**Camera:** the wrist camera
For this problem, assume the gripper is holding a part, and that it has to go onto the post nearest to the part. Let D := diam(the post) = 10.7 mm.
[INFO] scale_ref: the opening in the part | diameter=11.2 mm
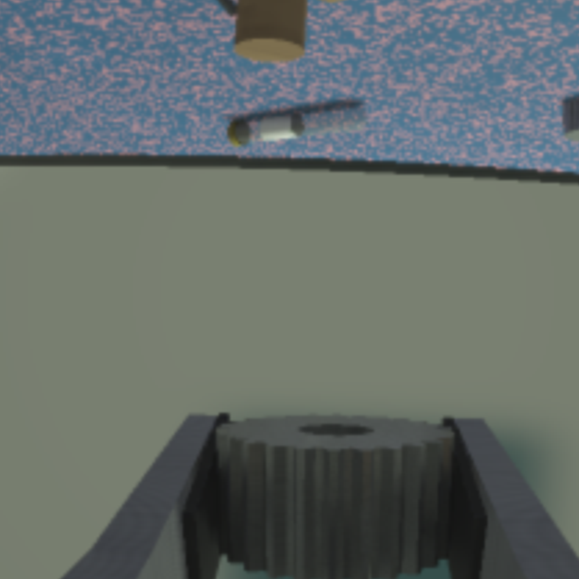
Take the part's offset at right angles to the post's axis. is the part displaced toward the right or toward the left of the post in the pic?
toward the right
